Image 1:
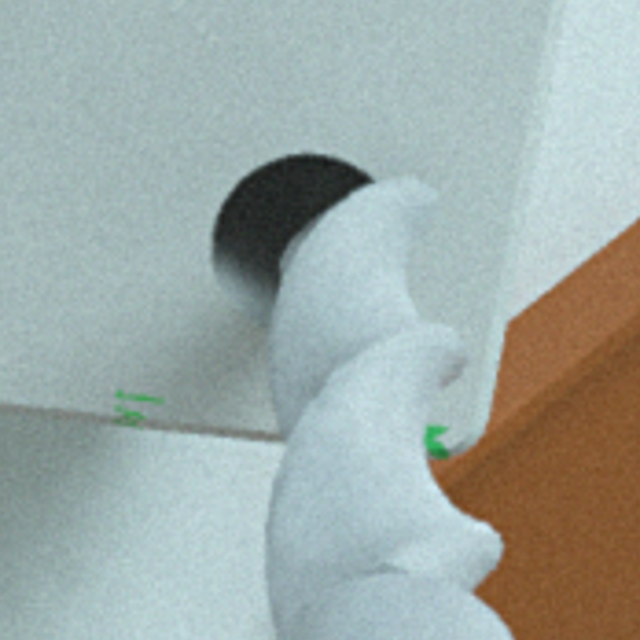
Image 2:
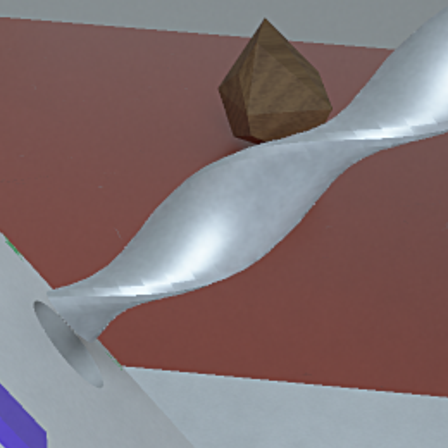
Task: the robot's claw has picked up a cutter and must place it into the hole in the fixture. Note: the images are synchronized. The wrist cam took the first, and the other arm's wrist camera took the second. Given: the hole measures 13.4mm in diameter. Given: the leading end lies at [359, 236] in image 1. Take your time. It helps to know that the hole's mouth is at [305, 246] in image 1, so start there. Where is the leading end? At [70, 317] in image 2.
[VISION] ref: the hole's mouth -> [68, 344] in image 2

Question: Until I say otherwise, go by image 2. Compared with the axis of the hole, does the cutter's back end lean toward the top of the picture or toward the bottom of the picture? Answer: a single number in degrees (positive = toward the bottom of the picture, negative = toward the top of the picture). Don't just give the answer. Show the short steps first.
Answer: Leading end at [70, 317]
30 mm back along its center line: [289, 176]
If it were straight, that would be at [275, 157]
The difference has a component of 23.3 px toward the bottom of the picture
At about 8.81 px/mm, that's 23.3 / 8.81 = 2.6 mm
Its back end leans asin(2.6 / 30) = 5° that way, so its leading end points toward the top of the picture
Answer: +5
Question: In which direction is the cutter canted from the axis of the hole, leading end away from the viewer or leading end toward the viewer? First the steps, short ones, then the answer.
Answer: If it were straight, the cutter would be seen about 78° from end-on
It's seen about 80° from end-on
Its back end leans 80 - 78 = 2° away from the viewer, so its leading end points toward the viewer
Answer: Toward
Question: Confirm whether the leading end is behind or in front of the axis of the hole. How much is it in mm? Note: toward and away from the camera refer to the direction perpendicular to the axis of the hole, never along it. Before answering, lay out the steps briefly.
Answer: Image 2: leading end at [70, 317], hole at [68, 344]
Image 1: leading end at [359, 236], hole at [305, 246]
Let g be the gap along the axis, d the offset away from image 2's camera, and s the offset downward in image 2
s ≈ -2.4 mm
In image 2 it looks 2.1 mm out along the axis: 0.98 g + 0.22 d = 2.1
In image 1 it looks 3.8 mm across the axis (right is positive): -0.69 d - 0.72 s = 3.8
Solving: g = 2.8 mm, d = -3.0 mm
Answer: In front, 3.0 mm
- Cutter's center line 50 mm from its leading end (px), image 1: [379, 500]
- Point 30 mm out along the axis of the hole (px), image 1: [352, 394]
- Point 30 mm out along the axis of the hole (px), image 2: [268, 189]
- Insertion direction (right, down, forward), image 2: [-0.75, 0.59, 0.30]
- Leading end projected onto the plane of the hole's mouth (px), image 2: [52, 331]
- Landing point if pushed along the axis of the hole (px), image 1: [355, 223]
